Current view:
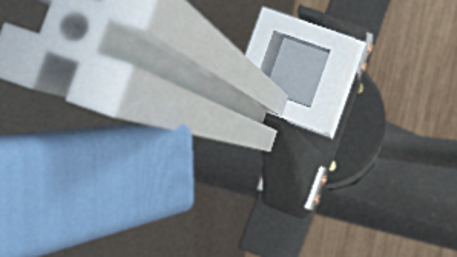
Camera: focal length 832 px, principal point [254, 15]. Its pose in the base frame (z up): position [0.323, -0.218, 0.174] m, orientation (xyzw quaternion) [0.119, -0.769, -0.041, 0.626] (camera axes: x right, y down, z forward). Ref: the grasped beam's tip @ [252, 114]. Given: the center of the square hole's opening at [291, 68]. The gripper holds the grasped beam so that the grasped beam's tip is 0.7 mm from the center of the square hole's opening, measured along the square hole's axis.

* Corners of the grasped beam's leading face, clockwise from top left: [234, 78], [288, 95], [270, 151], [215, 133]
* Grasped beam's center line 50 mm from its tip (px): [216, 96]
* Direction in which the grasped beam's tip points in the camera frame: [0.14, 0.19, 0.97]
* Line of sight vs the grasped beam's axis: 9 deg
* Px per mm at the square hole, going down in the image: 3.8
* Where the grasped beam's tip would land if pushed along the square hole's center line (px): [252, 114]
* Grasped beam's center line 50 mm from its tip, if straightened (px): [208, 111]
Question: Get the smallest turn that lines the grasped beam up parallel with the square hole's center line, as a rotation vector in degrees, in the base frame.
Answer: [0, 1, 4]
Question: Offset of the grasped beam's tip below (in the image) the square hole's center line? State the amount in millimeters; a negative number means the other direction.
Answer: 12
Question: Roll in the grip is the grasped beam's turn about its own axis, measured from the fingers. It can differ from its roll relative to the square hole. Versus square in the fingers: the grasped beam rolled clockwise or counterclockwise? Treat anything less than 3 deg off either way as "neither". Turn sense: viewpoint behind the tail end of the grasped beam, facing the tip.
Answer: Clockwise
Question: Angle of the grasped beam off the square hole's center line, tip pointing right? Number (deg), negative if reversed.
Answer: -2
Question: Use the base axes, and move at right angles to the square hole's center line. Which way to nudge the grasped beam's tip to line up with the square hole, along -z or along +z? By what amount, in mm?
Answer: +z, 7 mm
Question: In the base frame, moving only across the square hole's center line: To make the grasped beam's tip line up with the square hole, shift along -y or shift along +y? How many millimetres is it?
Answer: -y, 14 mm
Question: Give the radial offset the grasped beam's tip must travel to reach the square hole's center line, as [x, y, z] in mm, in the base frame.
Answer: [-0.1, -13.9, 7.2]
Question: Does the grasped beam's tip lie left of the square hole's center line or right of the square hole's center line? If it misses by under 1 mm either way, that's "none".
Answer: Left
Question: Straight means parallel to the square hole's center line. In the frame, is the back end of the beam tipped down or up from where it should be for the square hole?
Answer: up
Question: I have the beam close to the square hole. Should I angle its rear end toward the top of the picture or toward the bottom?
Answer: Bottom
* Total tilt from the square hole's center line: 4 deg
